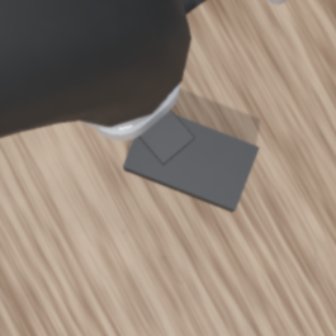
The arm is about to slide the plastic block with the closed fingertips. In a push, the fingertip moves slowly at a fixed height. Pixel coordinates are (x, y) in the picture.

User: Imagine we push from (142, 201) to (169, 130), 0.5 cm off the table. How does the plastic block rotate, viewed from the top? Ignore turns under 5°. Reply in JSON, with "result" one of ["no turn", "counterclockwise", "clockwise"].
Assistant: {"result": "clockwise"}
